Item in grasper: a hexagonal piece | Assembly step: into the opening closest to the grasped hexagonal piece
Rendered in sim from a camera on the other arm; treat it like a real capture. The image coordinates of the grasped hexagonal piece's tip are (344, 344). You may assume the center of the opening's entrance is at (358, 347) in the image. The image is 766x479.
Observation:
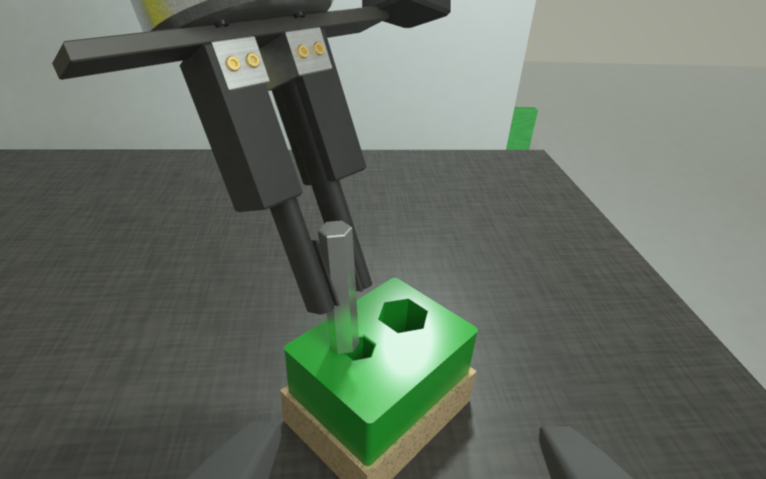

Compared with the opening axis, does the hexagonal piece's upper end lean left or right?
left
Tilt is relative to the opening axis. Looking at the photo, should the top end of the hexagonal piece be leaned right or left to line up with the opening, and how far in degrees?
Right, 4°
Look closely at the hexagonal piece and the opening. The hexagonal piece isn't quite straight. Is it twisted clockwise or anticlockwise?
clockwise
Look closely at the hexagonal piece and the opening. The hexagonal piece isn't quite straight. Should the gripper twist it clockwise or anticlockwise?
anticlockwise
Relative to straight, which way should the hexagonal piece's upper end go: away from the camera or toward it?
Its upper end should go toward the camera.
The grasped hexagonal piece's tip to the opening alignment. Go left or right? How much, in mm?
7 mm right
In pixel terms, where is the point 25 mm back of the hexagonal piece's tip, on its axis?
(341, 304)
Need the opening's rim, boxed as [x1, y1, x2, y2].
[342, 335, 374, 359]
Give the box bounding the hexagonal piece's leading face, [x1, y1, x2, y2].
[331, 335, 357, 353]
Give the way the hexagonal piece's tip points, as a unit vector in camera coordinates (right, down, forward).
[0.02, 0.85, 0.53]
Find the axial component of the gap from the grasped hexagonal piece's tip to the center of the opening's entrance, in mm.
1
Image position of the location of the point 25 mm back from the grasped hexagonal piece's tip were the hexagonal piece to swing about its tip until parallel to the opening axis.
(344, 305)
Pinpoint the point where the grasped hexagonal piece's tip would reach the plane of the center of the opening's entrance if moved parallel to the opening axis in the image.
(344, 345)
